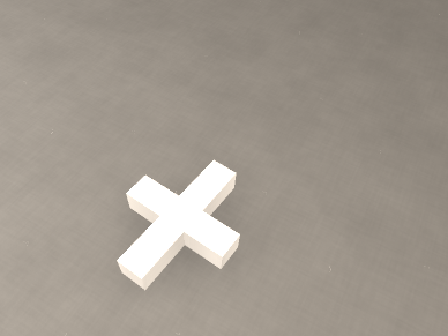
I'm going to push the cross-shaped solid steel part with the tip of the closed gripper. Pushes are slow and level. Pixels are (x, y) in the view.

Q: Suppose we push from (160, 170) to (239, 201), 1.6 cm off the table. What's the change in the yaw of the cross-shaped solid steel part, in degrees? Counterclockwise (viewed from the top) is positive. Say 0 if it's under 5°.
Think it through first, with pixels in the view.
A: In the view, it goes mostly right.
The center of mass is at (181, 220).
The push's line passes above the center of mass.
Pushing right, above the center of mass, turns it clockwise.
Answer: -40
